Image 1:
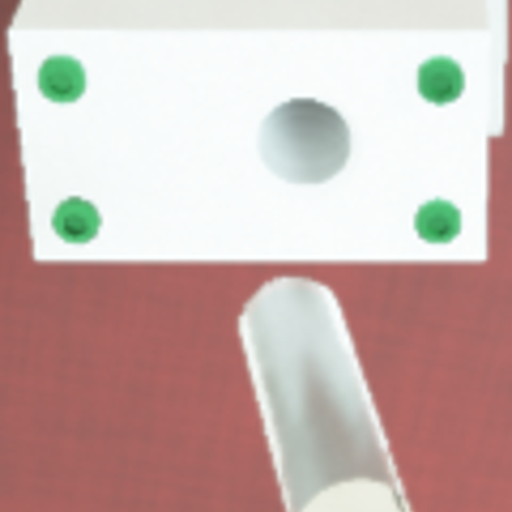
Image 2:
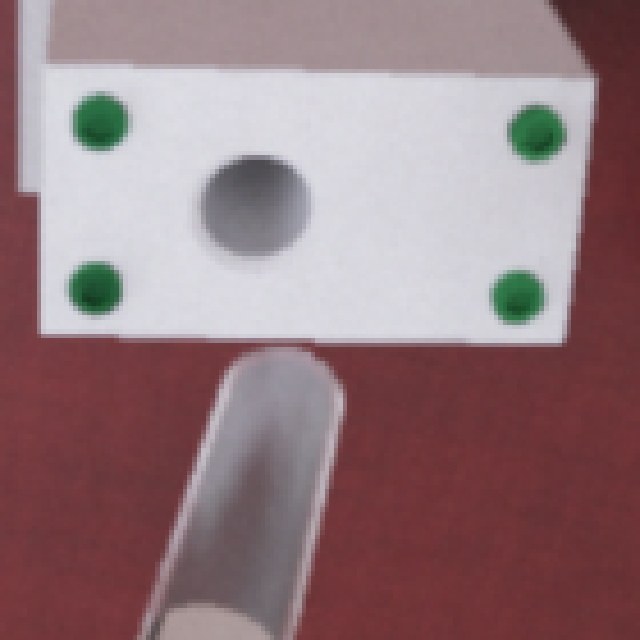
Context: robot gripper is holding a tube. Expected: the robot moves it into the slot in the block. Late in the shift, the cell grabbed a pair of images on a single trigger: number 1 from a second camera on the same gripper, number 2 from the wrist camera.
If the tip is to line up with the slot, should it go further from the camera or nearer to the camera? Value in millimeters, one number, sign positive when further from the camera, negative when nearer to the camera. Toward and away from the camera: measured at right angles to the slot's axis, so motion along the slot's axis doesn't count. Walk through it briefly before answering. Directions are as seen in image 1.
Image 1: tip at (289, 317), slot at (303, 146)
Image 2: tip at (283, 395), slot at (257, 211)
Let g be the gap along the axis, d the offset away from image 1's camera, and s the offset to the right in image 1
s ≈ 0.1 mm
In image 1 it looks 16.9 mm out along the axis: 0.42 g + 0.91 d = 16.9
In image 2 it looks 15.1 mm out along the axis: 0.41 g - 0.87 d - 0.26 s = 15.1
Solving: g = 38.5 mm, d = 0.8 mm
Answer: -0.8
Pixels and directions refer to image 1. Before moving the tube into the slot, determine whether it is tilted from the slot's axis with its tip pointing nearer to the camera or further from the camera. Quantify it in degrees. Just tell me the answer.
Further, 2°
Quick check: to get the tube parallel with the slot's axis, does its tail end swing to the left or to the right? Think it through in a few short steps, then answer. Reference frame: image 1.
Tip at (289, 317)
30 mm back along its center line: (339, 484)
If it were straight, that would be at (272, 490)
The difference has a component of 66.2 px to the right
At about 11.57 px/mm, that's 66.2 / 11.57 = 5.7 mm
Its tail end leans asin(5.7 / 30) = 11° that way, so its tip points to the left
Answer: Left
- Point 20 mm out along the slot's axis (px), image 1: (296, 226)
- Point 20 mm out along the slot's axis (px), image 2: (269, 303)
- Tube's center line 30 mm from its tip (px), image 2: (225, 607)
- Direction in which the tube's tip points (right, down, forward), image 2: [0.23, -0.33, 0.91]
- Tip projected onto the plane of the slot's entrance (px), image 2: (257, 204)
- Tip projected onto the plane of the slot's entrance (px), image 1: (304, 153)
